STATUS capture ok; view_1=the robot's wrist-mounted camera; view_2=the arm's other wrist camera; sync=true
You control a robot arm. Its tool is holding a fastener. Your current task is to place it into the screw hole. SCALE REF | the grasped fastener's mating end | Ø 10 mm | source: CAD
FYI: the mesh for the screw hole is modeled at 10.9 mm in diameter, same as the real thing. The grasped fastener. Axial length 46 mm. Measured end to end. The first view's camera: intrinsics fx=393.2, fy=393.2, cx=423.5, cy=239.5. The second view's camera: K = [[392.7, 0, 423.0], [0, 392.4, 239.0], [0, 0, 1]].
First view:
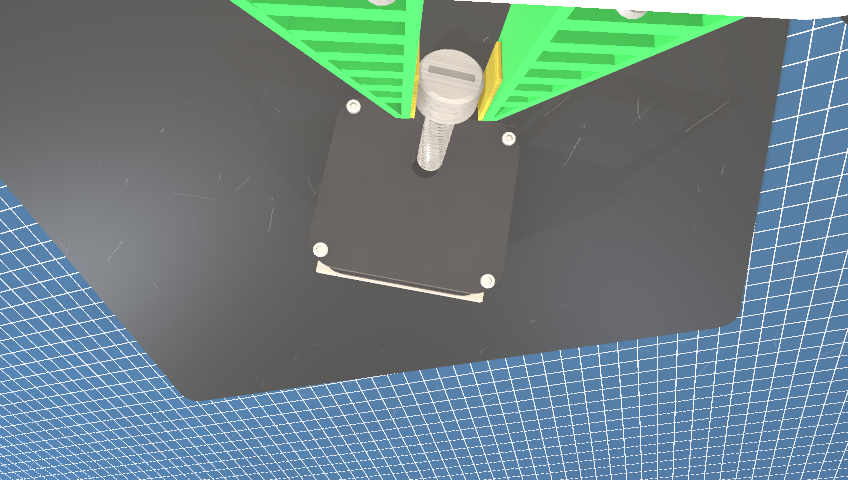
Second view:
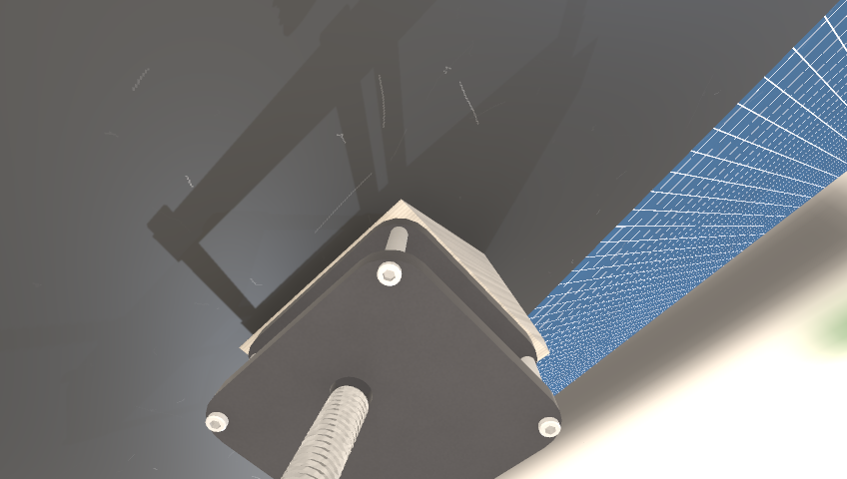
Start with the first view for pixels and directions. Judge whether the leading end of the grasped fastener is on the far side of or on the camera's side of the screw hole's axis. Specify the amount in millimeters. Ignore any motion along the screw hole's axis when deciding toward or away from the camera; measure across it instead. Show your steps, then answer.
The first view: tip at [429, 160], screw hole at [425, 164]
The second view: tip at [349, 402], screw hole at [350, 394]
Let g be the gap along the axis, d the offset away from the first view's camera, and s the offset to the right in the first view
s ≈ 1.1 mm
In the first view it looks 2.0 mm out along the axis: 0.36 g + 0.93 d - 0.01 s = 2.0
In the second view it looks 1.9 mm out along the axis: 0.68 g - 0.41 d - 0.6 s = 1.9
Solving: g = 4.1 mm, d = 0.6 mm
So: far side, 0.6 mm
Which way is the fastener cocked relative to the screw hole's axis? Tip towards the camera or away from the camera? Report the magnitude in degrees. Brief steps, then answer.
If it were straight, the fastener would be seen about 22° from end-on
It's seen about 32° from end-on
Its back end leans 32 - 22 = 10° away from the camera, so its tip points towards the camera
So: towards, 10°
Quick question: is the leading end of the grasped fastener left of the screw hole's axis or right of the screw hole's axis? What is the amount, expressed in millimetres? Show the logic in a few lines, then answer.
Tip at [429, 160], screw hole at [425, 164]
Gap along the axis ≈ 4.1 mm
Pushed straight in, it lands at [428, 163]
Its miss has a component of 2.9 px right
Scale that way ≈ 2.54 px/mm
Offset = 2.9 / 2.54 = 1.1 mm
So: right, 1.1 mm
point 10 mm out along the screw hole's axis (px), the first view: [427, 154]
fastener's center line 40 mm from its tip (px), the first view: [448, 88]
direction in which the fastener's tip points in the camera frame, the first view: [-0.12, 0.33, 0.94]
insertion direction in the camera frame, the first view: [-0.08, 0.17, 0.98]
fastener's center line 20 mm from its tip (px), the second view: [316, 467]
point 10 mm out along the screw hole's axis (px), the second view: [342, 425]
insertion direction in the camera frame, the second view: [0.02, -0.34, 0.94]
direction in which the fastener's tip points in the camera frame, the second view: [0.13, -0.22, 0.97]
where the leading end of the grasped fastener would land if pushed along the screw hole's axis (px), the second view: [352, 390]
